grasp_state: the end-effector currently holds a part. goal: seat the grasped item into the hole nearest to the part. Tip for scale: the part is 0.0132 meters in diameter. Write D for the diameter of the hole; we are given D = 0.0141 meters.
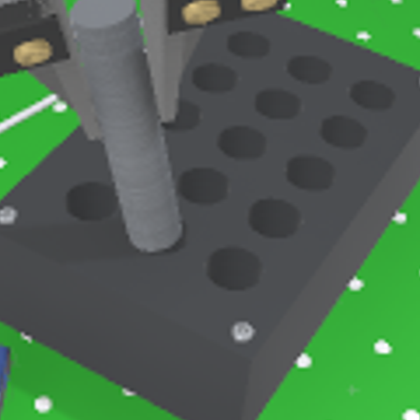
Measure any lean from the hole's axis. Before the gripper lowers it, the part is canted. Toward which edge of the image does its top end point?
Left

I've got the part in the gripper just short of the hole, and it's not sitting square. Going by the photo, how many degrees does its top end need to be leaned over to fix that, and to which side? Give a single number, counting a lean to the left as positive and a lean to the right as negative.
-10°

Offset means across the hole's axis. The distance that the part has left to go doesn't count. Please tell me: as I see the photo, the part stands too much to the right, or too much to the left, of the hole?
Too much to the left

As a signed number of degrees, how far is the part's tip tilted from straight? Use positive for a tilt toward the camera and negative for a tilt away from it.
-2°

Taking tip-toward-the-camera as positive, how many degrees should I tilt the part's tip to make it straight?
2 degrees

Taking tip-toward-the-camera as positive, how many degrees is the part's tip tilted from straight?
-2 degrees
